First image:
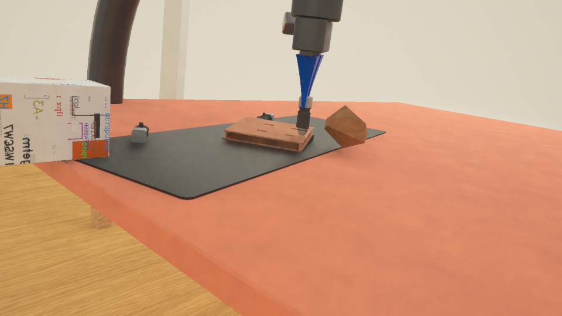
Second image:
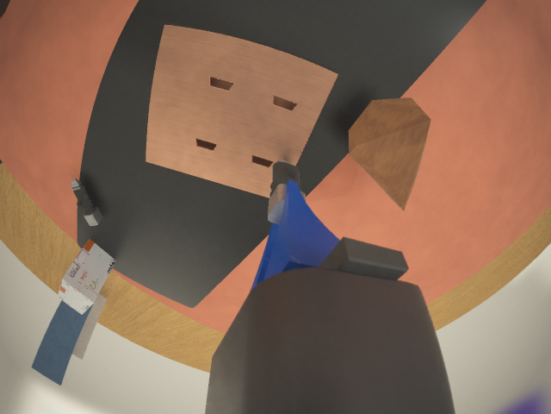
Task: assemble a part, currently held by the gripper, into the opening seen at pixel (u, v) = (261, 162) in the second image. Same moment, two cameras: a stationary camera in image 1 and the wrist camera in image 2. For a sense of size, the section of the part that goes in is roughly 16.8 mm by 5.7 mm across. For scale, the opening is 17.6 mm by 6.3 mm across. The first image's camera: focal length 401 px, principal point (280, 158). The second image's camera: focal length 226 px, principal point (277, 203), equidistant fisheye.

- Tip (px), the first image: (301, 135)
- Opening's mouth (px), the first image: (289, 135)
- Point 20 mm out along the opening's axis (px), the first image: (291, 123)
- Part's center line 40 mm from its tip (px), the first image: (304, 110)
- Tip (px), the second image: (285, 162)
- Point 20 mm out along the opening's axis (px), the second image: (259, 175)
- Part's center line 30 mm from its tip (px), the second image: (286, 183)
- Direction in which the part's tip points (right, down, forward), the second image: [0.01, -0.62, 0.78]
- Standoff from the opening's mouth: 2 mm
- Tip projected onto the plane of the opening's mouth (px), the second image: (285, 161)
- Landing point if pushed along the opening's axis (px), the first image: (301, 136)
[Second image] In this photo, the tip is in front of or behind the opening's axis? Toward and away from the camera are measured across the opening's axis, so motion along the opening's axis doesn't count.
In front
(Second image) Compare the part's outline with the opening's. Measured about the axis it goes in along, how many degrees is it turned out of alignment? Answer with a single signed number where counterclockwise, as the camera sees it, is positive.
-7 degrees
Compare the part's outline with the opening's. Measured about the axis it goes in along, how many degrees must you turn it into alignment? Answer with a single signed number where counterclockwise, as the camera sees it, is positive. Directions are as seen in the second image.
+7 degrees
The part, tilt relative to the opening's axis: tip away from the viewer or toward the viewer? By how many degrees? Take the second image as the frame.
0°
